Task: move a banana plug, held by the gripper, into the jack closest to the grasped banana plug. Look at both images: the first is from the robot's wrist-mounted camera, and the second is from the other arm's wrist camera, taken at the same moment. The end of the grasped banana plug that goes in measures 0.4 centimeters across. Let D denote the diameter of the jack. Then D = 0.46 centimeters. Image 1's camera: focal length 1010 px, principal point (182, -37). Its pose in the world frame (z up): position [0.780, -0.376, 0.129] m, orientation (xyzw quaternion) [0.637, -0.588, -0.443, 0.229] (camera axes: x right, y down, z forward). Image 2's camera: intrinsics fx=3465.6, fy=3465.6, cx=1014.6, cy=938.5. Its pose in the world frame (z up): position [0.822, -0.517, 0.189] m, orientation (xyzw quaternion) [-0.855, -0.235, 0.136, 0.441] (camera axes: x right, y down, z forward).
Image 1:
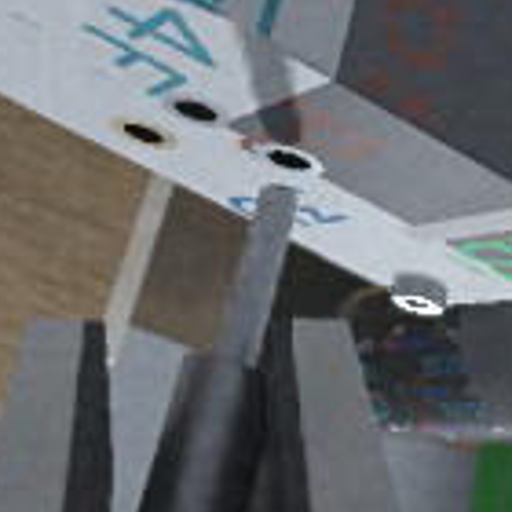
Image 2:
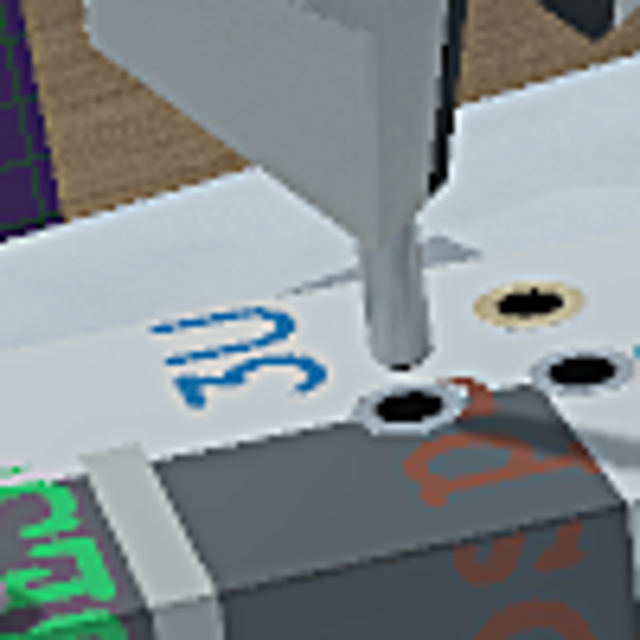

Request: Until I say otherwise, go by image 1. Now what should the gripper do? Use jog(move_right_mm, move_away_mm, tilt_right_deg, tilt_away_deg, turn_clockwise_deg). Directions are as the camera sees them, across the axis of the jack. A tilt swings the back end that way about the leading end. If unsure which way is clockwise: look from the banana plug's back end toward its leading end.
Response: jog(0.0, 0.0, 0, 0, 0)
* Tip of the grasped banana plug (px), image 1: (280, 189)
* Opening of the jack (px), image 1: (289, 160)
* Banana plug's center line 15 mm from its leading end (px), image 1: (240, 337)
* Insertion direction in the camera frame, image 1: [0.30, -0.81, 0.50]
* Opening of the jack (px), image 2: (409, 407)
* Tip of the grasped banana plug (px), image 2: (403, 360)
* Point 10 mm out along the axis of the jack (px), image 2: (389, 263)
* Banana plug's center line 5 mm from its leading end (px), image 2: (393, 288)
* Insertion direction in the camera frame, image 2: [0.03, 0.82, 0.57]
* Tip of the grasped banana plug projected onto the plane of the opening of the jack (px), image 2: (409, 407)
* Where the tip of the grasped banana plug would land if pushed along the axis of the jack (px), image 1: (288, 160)
